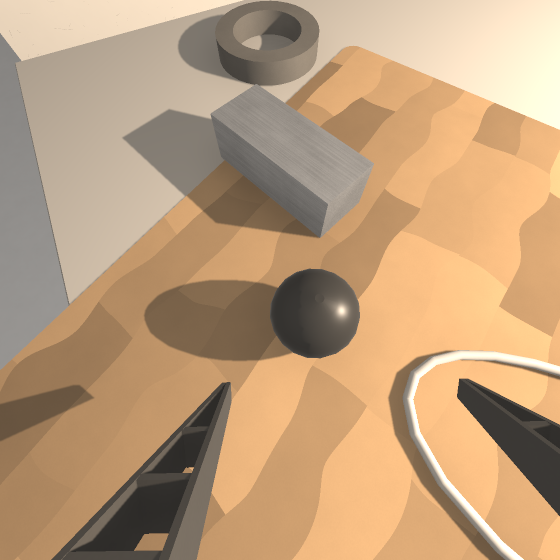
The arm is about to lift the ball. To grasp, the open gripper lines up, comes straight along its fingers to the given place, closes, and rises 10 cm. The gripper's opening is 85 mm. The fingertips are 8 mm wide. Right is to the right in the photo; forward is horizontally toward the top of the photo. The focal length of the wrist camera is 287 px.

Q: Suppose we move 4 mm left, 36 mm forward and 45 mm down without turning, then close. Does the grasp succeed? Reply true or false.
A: false

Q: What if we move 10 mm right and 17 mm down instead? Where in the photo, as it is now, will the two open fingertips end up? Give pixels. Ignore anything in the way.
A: (261, 393) and (460, 390)

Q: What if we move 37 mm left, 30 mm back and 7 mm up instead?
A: (102, 492) and (373, 487)

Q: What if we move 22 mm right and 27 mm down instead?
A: (287, 393) and (472, 390)

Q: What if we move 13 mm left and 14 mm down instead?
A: (206, 392) and (408, 389)
